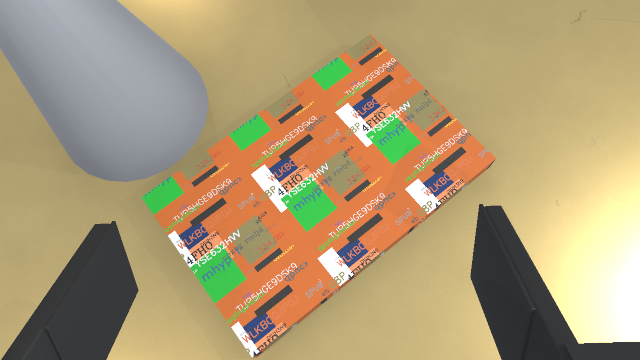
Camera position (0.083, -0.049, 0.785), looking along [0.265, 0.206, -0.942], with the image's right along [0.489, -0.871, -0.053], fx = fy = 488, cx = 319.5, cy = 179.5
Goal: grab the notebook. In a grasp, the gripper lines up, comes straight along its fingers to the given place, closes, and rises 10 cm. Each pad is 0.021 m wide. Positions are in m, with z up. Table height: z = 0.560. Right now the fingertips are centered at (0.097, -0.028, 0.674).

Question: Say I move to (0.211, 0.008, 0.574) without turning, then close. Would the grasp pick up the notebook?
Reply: No.

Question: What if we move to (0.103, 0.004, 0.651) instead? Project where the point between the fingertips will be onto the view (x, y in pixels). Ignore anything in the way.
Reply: (219, 195)

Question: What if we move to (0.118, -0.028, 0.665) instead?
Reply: (342, 187)

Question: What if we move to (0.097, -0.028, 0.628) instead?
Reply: (312, 278)

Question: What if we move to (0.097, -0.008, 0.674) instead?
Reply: (226, 209)
